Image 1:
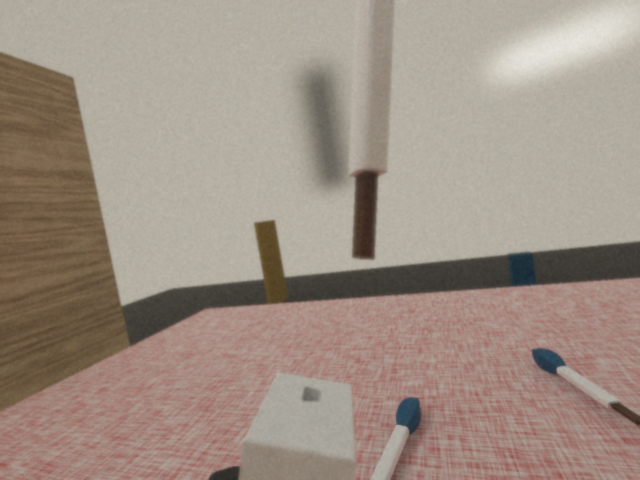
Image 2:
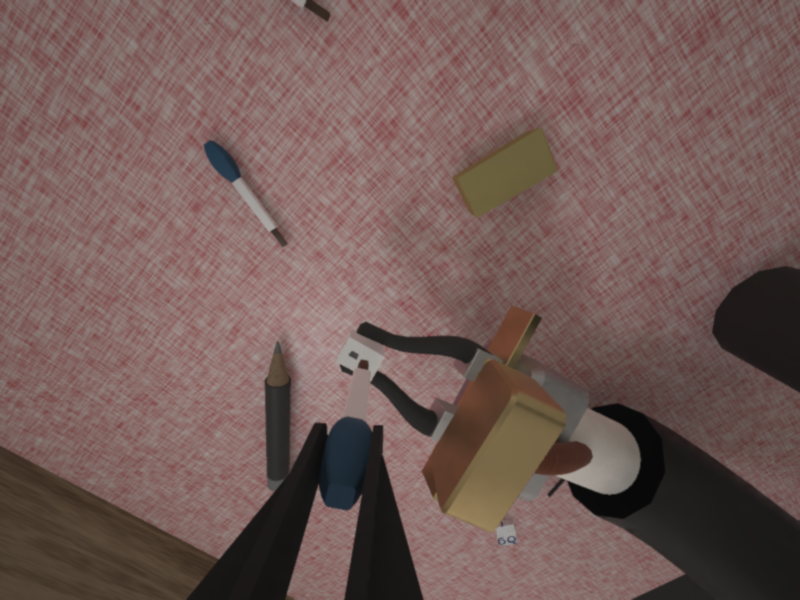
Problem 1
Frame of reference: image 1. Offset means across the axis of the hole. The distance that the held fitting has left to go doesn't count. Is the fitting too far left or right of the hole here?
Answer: right
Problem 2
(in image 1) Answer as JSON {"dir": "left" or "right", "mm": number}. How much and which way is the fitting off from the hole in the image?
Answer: {"dir": "right", "mm": 5.0}
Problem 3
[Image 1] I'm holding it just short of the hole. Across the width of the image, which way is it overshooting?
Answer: To the right.
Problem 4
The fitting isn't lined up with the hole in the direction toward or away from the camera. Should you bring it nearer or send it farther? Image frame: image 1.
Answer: Farther
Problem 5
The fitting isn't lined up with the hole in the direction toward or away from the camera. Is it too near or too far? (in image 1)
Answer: Too near
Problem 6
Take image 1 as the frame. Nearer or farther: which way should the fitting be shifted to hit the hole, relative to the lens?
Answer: Farther
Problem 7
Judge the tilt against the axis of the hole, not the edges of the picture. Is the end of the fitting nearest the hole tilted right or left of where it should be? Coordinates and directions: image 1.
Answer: right
